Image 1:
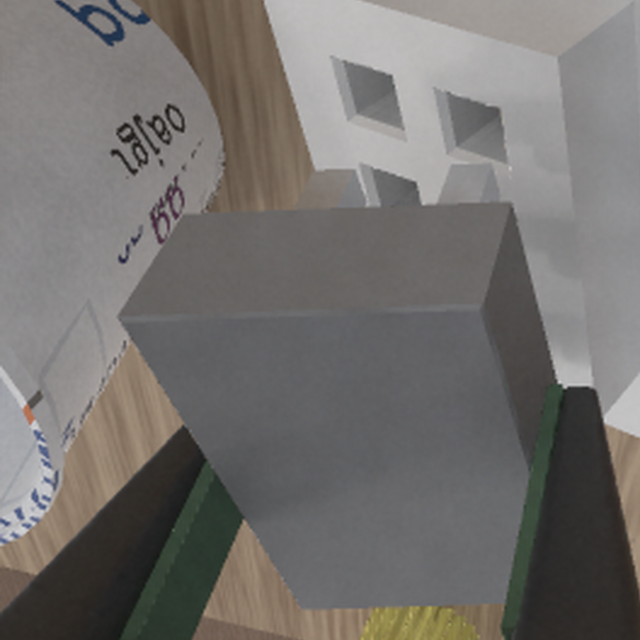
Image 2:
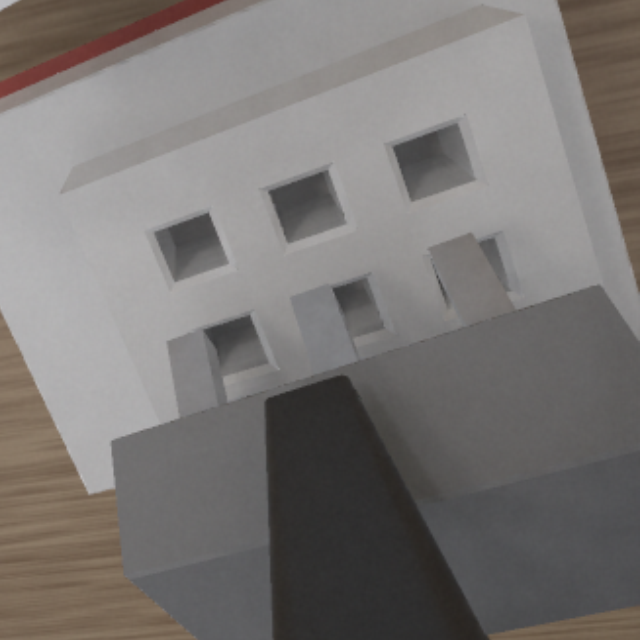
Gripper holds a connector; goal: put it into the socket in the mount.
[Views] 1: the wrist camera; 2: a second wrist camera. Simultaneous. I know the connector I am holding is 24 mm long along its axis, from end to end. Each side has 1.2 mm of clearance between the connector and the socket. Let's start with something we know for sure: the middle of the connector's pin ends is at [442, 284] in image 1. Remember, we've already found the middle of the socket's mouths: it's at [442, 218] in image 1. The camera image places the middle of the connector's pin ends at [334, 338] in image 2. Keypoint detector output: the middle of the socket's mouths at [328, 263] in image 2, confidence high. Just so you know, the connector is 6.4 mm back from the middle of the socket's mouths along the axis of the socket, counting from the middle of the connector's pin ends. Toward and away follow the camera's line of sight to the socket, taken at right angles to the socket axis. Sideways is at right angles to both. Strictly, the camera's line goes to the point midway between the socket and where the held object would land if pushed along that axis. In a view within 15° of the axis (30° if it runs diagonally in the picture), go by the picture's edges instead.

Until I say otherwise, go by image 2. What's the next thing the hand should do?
Tilt the connector's back end 27 degrees closer to the camera, pivoting on its leading end. Roll it 4 degrees clockwise, as seen from its back end. Shift the connector 2.1 mm right and 4.7 mm closer to the camera. Then guide it straight in.

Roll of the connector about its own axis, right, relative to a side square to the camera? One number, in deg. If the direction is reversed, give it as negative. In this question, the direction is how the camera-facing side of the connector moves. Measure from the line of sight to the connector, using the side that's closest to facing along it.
-5
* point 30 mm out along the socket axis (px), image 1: [201, 415]
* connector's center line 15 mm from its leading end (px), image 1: [404, 400]
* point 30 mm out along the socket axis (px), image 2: [398, 421]
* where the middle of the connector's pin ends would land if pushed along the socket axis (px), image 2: [324, 310]
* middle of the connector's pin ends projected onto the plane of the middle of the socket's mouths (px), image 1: [483, 248]

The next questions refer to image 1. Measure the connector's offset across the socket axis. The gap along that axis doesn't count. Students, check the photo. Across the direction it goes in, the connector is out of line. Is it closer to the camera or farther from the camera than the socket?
Closer

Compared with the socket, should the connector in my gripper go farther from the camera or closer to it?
It should go farther from the camera.
